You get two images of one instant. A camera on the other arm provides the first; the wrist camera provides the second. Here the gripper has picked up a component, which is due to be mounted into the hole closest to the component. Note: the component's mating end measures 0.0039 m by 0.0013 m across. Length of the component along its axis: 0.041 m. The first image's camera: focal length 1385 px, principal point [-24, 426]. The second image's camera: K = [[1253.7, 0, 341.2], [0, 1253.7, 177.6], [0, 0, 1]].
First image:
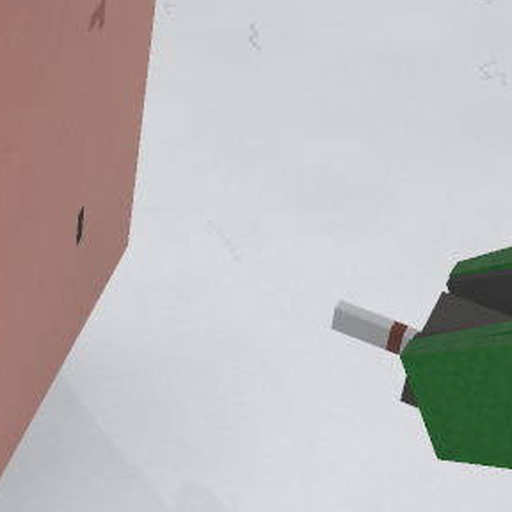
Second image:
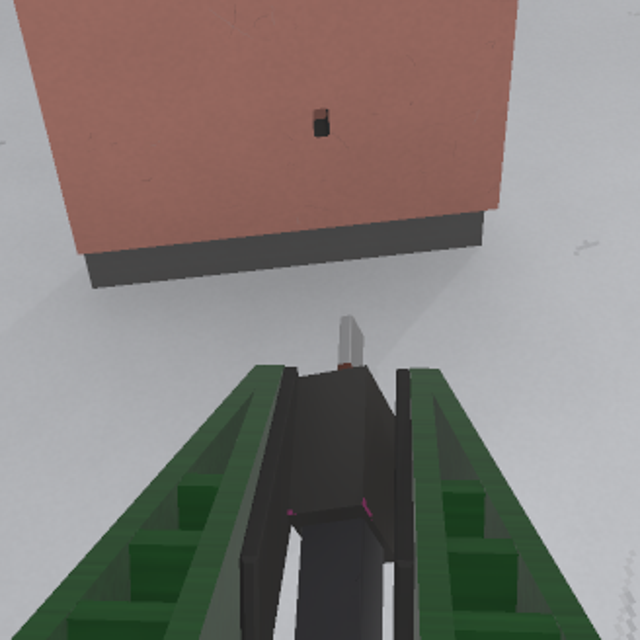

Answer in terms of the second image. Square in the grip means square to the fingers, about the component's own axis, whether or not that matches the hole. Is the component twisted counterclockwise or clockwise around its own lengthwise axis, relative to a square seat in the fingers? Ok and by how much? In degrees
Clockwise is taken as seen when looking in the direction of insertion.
counterclockwise, 18 degrees
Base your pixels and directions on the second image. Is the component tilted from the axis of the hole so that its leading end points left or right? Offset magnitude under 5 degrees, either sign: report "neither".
right
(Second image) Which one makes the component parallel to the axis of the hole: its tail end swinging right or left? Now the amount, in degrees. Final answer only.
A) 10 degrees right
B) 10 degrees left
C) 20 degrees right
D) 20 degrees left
A
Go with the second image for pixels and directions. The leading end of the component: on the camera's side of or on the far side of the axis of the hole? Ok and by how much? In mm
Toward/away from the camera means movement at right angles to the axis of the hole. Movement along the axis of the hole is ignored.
far side, 3 mm
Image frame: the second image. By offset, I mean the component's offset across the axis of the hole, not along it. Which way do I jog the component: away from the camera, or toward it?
toward
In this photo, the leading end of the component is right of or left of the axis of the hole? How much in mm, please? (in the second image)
0 mm
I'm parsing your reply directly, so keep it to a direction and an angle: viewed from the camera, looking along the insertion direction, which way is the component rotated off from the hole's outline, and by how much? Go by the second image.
counterclockwise 18°
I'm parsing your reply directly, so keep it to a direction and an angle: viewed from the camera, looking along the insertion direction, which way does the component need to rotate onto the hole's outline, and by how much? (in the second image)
clockwise 18°
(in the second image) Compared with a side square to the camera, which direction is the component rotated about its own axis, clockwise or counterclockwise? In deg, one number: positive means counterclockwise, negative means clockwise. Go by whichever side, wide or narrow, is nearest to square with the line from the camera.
20
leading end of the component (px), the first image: [335, 314]
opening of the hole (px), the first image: [80, 226]
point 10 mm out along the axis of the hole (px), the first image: [169, 248]
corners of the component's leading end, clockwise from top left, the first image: [339, 298], [336, 320], [331, 329], [334, 308]
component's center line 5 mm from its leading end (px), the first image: [381, 332]
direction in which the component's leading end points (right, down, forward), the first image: [-0.85, -0.39, 0.36]
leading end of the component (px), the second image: [352, 326]
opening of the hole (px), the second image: [321, 122]
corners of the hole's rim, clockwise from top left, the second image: [312, 109], [328, 107], [329, 136], [314, 137]
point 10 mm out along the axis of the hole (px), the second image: [331, 182]
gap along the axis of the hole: 28 mm
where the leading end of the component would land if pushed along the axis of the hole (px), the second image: [320, 140]
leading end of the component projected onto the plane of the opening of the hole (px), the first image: [77, 248]
